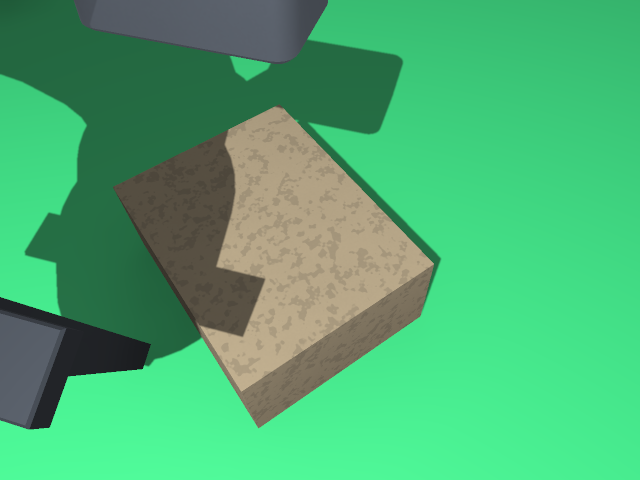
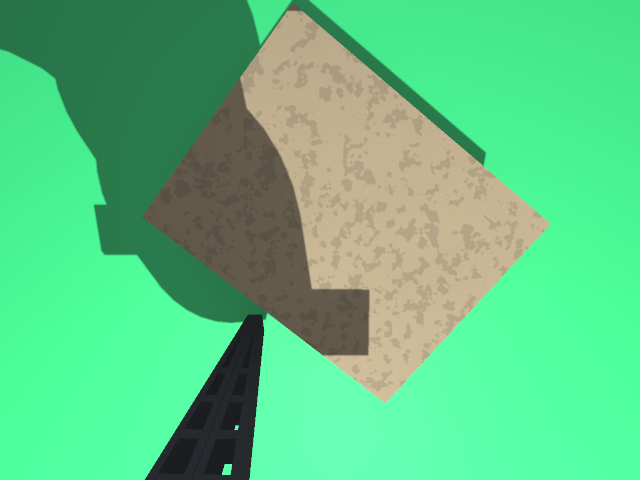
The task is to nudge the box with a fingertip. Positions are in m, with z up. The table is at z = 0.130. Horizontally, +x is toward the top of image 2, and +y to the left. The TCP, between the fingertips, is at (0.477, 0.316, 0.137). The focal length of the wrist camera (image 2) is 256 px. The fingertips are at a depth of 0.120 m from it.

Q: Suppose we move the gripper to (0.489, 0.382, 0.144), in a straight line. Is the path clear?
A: Yes.
